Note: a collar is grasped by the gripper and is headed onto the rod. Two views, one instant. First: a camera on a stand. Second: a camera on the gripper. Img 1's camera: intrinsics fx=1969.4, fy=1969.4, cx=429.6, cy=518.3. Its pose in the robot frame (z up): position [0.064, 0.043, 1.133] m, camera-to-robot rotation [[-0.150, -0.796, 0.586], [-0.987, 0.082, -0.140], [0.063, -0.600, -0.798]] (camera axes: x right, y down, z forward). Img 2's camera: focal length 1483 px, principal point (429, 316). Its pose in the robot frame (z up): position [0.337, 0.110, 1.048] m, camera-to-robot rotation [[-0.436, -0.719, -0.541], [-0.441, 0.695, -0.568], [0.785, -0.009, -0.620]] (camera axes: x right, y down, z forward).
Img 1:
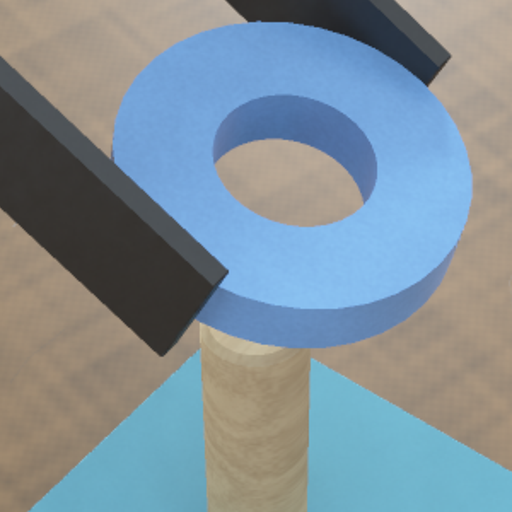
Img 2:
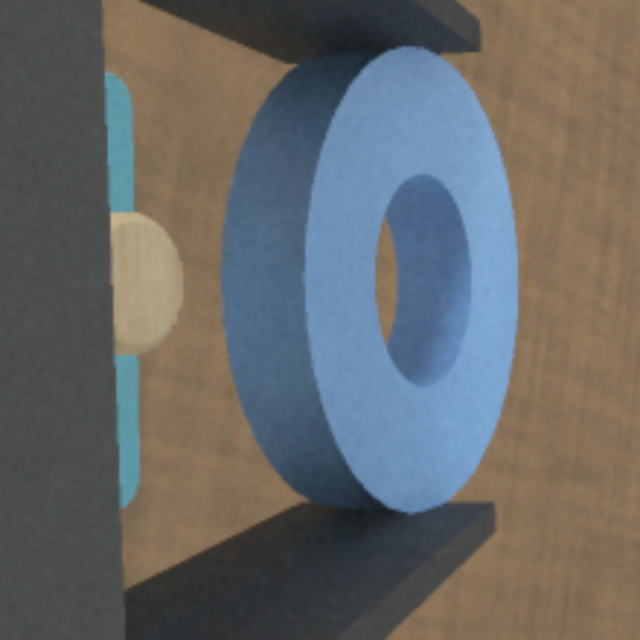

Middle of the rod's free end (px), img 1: (255, 319)
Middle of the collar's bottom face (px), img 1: (284, 202)
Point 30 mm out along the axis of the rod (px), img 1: (253, 169)
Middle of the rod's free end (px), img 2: (137, 283)
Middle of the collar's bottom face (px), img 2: (348, 281)
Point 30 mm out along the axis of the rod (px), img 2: (331, 276)
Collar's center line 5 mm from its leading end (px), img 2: (390, 280)
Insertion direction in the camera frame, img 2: [-0.78, 0.01, 0.62]
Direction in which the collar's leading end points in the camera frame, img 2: [-0.89, 0.00, 0.45]
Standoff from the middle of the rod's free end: 27.4 mm
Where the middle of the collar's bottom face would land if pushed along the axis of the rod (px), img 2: (174, 286)
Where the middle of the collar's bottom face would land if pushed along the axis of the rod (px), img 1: (284, 338)
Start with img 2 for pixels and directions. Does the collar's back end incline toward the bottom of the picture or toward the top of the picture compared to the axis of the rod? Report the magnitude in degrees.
Down, 1.1 degrees
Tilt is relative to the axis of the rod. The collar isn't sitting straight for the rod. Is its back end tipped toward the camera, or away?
Away
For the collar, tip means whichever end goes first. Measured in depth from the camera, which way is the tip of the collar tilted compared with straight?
Toward the camera
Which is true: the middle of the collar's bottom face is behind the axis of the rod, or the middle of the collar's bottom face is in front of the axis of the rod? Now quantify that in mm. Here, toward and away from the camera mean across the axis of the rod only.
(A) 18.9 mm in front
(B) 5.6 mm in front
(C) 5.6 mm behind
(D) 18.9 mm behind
C
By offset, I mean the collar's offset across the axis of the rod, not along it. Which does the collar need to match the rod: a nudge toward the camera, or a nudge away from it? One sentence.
It needs a nudge toward the camera.
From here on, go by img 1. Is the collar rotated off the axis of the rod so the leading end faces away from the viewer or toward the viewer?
Away
